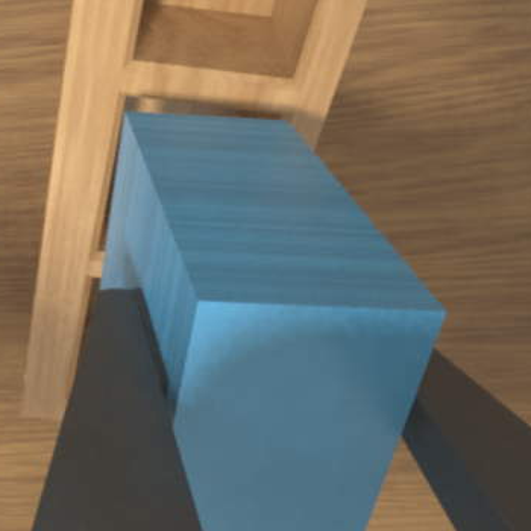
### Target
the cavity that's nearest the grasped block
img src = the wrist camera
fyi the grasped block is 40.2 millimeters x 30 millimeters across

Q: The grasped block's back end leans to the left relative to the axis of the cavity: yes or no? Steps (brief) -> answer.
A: Leading end at (188, 213)
50 mm back along its center line: (267, 392)
If it were straight, that would be at (214, 432)
The difference has a component of 56.2 px to the right
At about 7.35 px/mm, that's 56.2 / 7.35 = 7.6 mm
Its back end leans asin(7.6 / 50) = 9° that way, so its leading end points to the left
Answer: No

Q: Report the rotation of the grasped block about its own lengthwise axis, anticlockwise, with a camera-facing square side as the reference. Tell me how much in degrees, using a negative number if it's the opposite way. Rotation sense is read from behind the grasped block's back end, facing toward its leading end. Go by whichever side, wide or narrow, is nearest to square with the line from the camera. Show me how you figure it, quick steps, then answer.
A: Across its leading end, its midline runs from (110, 209) to (264, 216)
Square to the camera, that would run from (116, 243) to (262, 182)
So it's rolled about 30° clockwise
Answer: -30

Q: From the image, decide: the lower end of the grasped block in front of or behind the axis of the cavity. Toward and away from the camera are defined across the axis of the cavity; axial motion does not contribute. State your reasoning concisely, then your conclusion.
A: Leading end at (188, 213), cavity at (183, 192)
Gap along the axis ≈ 15.3 mm
Pushed straight in, it lands at (182, 166)
Its miss has a component of 25.6 px toward the viewer
Scale that way ≈ 3.85 px/mm
Offset = 25.6 / 3.85 = 6.6 mm
Answer: In front

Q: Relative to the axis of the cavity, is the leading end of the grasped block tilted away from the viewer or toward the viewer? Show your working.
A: If it were straight, the grasped block would be seen about 39° from end-on
It's seen about 32° from end-on
Its back end leans 39 - 32 = 7° toward the viewer, so its leading end points away from the viewer
Answer: Away

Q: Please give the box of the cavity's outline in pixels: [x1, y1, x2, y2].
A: [97, 99, 283, 272]

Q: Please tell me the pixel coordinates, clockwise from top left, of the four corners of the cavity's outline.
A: (125, 99), (283, 118), (234, 272), (97, 255)

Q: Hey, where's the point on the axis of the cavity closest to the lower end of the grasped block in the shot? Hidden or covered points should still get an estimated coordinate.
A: (189, 239)

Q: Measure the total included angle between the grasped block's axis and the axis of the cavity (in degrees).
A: 12

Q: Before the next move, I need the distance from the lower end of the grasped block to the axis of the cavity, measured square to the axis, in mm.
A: 6.6
